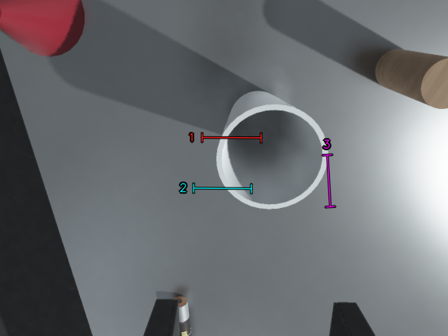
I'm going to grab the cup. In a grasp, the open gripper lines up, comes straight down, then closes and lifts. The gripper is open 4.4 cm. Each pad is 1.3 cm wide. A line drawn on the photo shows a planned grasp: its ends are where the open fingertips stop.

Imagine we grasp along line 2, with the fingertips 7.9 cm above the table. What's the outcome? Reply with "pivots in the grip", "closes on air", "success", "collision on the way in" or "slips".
collision on the way in
